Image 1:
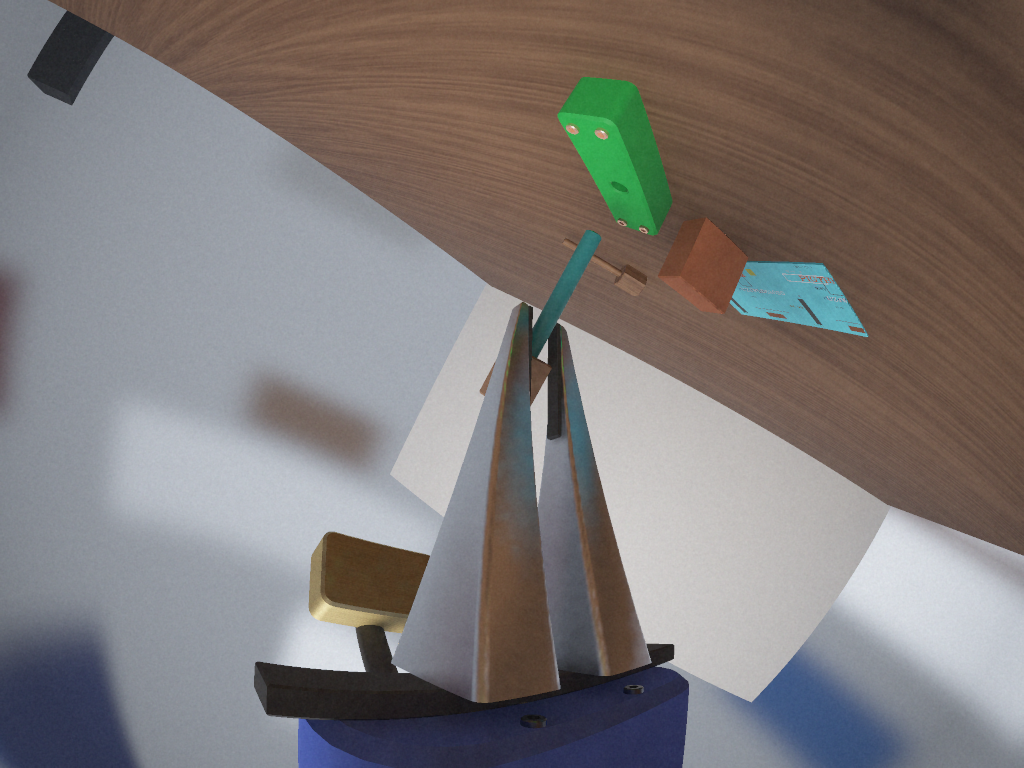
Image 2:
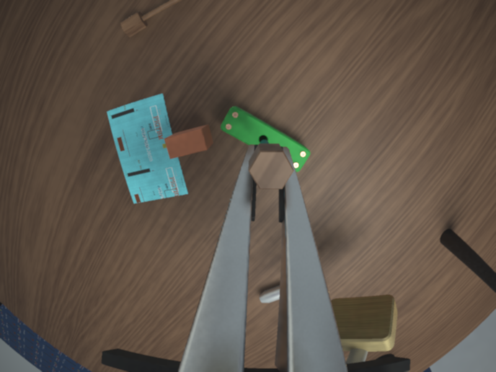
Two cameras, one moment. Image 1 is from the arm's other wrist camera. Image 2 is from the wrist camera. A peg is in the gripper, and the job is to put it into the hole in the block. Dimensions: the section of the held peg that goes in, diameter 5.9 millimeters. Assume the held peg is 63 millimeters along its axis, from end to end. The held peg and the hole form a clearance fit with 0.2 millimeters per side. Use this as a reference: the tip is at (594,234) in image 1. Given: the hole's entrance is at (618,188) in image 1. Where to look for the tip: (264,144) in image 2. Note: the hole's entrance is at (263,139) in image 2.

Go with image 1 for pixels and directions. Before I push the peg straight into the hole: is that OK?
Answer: Yes. It's lined up and straight, so slide it straight in.
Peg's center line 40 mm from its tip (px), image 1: (536,339)
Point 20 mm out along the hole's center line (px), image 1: (593,235)
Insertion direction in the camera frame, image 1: [0.47, -0.88, -0.08]
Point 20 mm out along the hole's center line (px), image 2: (264,144)
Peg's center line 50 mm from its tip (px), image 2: (269,162)
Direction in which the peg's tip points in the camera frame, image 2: [0.02, -0.33, 0.94]
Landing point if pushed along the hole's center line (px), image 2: (263,139)
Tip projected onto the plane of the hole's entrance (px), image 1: (618,188)
